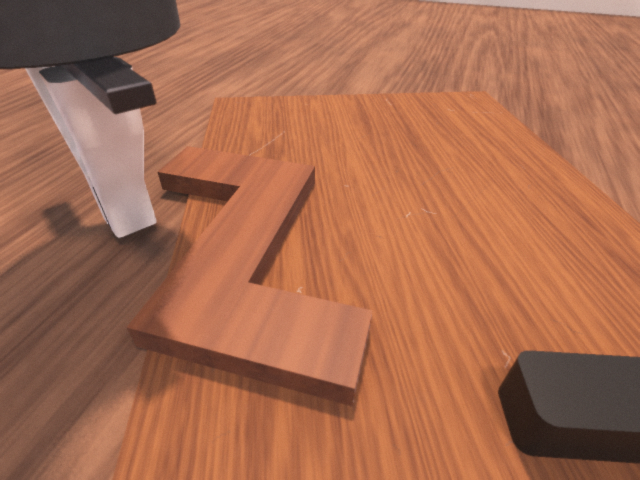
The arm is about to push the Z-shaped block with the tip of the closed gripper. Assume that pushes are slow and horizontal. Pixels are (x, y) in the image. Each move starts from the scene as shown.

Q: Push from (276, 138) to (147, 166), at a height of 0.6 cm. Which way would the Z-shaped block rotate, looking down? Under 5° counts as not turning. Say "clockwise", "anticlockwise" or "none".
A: anticlockwise

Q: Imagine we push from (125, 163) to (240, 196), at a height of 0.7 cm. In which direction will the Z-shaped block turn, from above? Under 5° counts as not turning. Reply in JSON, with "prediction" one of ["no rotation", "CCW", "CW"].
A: {"prediction": "CW"}

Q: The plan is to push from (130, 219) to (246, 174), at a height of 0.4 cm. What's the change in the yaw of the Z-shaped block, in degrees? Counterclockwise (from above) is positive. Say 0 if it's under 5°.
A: -24

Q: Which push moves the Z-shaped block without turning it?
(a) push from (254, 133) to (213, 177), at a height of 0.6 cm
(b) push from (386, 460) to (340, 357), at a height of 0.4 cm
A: (b)

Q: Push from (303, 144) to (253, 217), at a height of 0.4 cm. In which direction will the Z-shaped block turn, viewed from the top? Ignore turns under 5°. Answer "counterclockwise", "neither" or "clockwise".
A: neither

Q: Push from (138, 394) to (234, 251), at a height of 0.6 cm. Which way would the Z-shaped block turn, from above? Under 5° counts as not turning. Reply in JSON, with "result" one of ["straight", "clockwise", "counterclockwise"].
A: {"result": "straight"}

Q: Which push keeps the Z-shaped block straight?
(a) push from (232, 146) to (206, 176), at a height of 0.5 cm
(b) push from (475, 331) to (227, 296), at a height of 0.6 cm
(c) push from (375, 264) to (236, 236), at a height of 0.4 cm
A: (c)

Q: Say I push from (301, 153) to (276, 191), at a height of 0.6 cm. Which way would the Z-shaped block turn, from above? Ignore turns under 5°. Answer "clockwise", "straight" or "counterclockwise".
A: straight

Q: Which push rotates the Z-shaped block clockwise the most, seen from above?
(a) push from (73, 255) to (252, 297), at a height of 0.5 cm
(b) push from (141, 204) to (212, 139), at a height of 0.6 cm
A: (b)

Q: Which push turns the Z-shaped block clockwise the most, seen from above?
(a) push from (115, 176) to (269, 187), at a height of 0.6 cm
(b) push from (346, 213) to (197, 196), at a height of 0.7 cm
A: (a)
